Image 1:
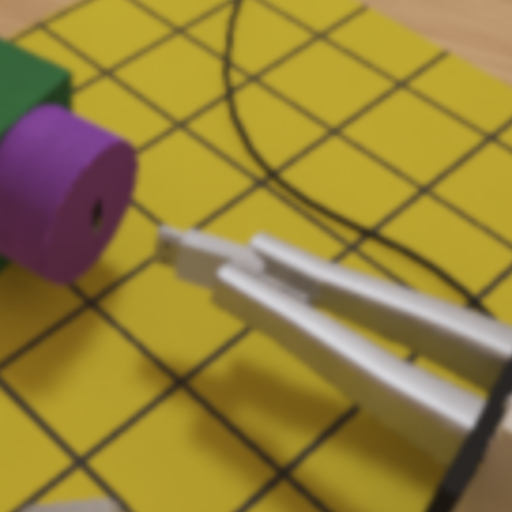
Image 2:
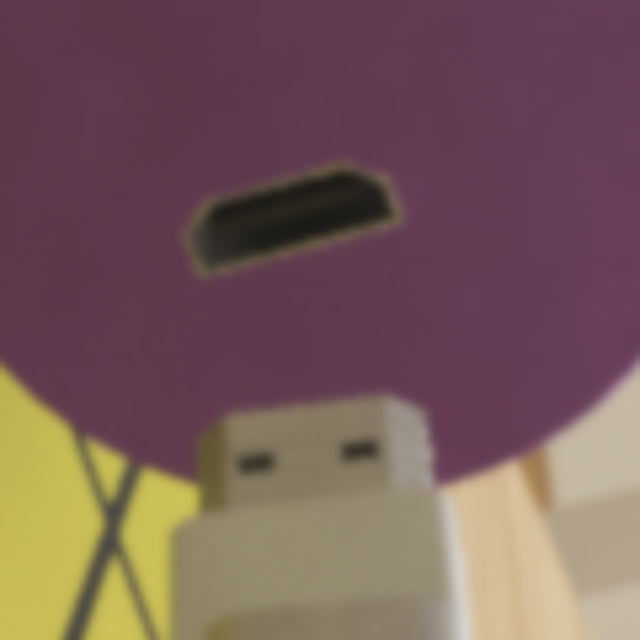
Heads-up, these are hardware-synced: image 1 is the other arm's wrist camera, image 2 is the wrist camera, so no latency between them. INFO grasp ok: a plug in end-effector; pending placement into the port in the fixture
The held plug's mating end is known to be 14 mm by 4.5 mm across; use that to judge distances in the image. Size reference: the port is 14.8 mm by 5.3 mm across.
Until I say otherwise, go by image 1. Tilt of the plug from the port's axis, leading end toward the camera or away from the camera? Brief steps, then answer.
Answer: If it were straight, the plug would be seen about 71° from end-on
It's seen about 78° from end-on
Its rear end leans 78 - 71 = 7° away from the camera, so its leading end points toward the camera
Answer: Toward
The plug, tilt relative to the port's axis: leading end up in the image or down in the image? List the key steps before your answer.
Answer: Leading end at (156, 245)
20 mm back along its center line: (212, 263)
If it were straight, that would be at (206, 272)
The difference has a component of 10.1 px up in the image
At about 3.01 px/mm, that's 10.1 / 3.01 = 3.4 mm
Its rear end leans asin(3.4 / 20) = 10° that way, so its leading end points down in the image
Answer: Down
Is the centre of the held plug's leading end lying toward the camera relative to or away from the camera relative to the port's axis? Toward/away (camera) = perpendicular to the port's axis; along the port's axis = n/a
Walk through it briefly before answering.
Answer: Image 1: leading end at (156, 245), port at (96, 217)
Image 2: leading end at (310, 426), port at (288, 215)
Let g be the gap along the axis, d the offset away from image 1's camera, and s the offset downward in image 1
s ≈ -1.1 mm
In image 1 it looks 22.6 mm out along the axis: 0.92 g + 0.39 d = 22.6
In image 2 it looks 2.2 mm across the axis (right is positive): -0.5 d - 0.86 s = 2.2
Solving: g = 25.6 mm, d = -2.5 mm
Answer: Toward
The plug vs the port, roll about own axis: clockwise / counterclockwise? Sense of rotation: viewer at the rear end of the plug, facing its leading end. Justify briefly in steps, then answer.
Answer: Across its leading end, its midline runs from (153, 261) to (159, 229)
Matched to the port, that would run from (155, 258) to (157, 231)
So it's rolled about 11° clockwise
Answer: Clockwise
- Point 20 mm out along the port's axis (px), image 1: (143, 242)
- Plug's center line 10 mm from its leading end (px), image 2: (317, 559)
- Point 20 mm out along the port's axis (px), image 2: (276, 389)
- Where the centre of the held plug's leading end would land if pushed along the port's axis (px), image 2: (320, 199)
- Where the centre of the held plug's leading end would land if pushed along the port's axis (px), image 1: (95, 212)
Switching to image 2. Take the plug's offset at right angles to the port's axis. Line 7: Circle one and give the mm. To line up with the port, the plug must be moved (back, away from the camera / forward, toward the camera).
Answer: Back, away from the camera, 1.5 mm
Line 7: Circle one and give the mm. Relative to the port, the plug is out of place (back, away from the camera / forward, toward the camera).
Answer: Forward, toward the camera, 1.5 mm
